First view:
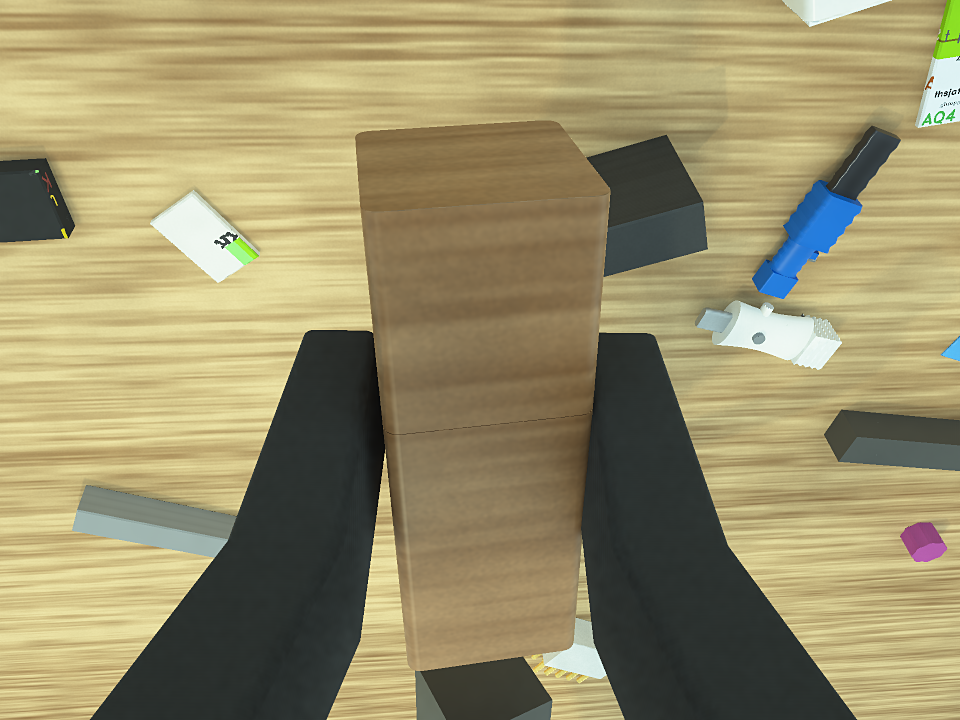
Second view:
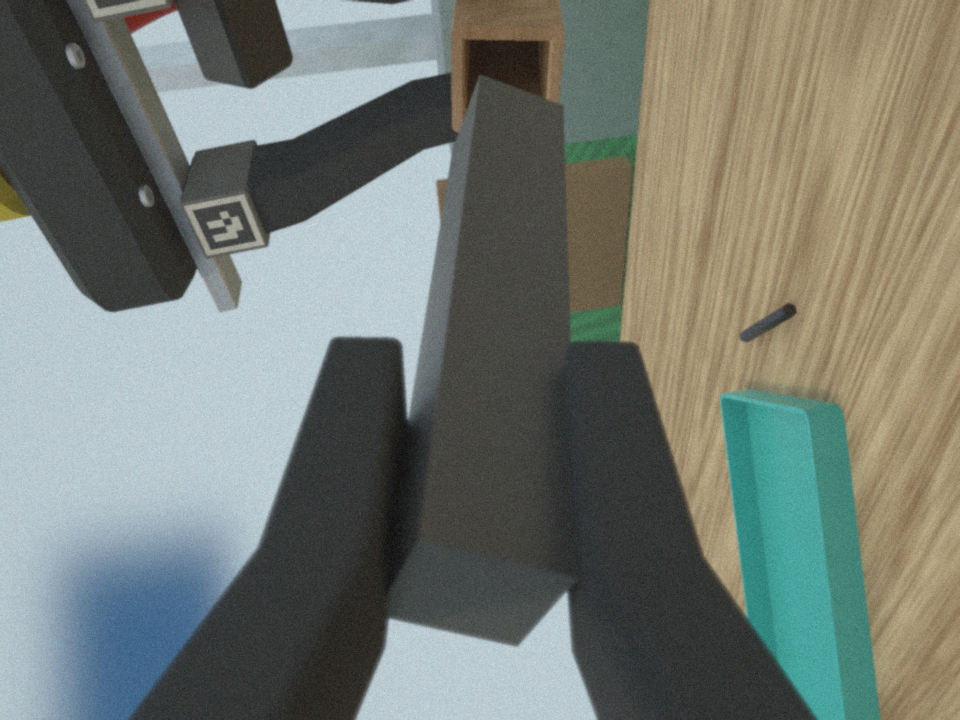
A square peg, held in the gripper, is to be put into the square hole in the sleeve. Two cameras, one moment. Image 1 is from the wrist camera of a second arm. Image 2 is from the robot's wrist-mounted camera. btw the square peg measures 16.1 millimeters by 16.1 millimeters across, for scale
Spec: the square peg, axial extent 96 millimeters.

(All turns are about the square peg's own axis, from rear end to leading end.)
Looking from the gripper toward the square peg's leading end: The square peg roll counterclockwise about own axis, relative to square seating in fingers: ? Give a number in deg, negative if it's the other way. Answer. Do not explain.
-18.9
